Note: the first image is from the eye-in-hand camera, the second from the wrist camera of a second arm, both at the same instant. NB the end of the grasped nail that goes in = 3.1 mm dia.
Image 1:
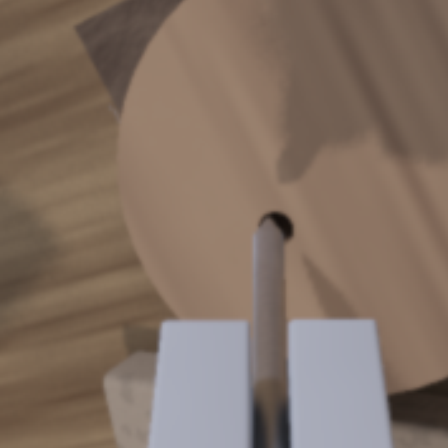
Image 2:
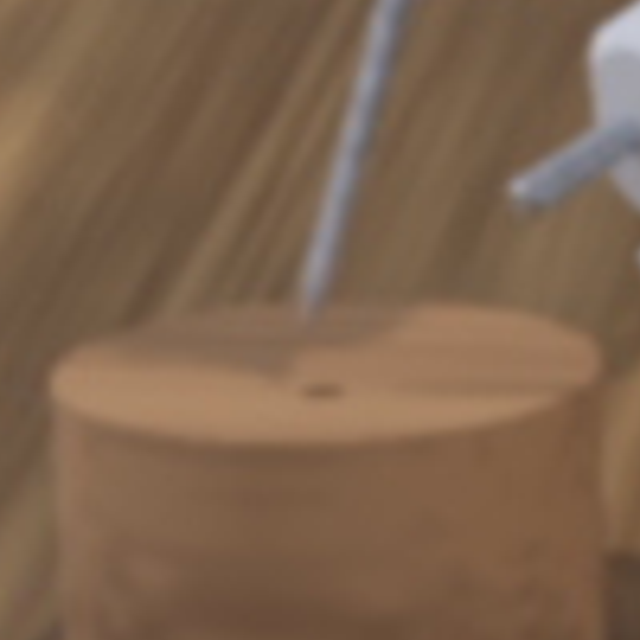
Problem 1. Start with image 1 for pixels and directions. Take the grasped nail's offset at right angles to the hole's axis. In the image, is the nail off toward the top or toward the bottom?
Top

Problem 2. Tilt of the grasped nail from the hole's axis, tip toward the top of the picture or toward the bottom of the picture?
Up

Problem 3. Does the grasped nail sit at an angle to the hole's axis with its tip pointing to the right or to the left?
Left

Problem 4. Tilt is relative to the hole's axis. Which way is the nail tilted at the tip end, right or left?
Left

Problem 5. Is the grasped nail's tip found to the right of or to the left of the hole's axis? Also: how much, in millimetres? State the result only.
Right, 0.2 mm

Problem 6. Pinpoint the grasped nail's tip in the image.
[268, 219]

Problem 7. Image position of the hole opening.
[276, 229]

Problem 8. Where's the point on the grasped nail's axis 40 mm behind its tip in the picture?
[271, 426]

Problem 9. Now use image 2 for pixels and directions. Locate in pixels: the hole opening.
[322, 392]

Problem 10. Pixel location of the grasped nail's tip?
[303, 335]

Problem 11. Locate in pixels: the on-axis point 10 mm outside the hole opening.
[318, 276]

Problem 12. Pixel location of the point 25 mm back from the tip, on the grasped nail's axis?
[382, 53]

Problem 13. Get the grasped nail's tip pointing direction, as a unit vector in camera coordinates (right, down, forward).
[-0.27, 0.95, 0.15]

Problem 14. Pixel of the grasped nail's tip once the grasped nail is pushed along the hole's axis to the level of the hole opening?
[305, 388]

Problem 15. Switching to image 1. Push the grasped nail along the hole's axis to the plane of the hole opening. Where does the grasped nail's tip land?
[277, 210]
